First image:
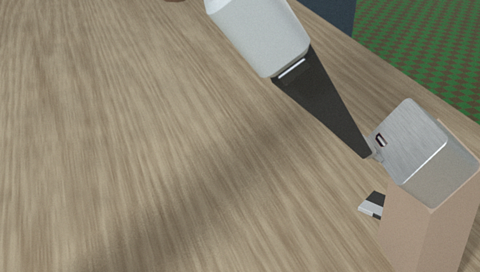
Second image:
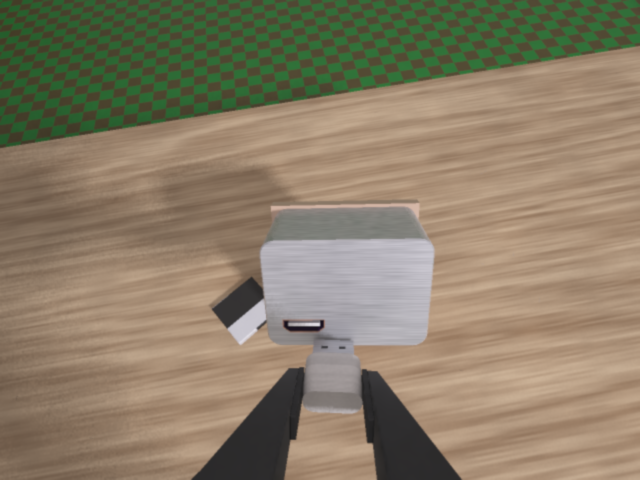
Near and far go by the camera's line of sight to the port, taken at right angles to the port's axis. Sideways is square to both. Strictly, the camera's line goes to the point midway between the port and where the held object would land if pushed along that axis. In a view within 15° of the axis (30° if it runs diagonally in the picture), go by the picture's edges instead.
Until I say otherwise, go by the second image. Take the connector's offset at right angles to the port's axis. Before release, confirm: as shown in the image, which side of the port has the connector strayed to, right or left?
Right

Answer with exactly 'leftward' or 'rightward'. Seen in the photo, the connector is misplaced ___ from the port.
rightward

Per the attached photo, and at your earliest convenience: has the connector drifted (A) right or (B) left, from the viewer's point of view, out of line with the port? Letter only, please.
A

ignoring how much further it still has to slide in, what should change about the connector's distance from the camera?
make it closer
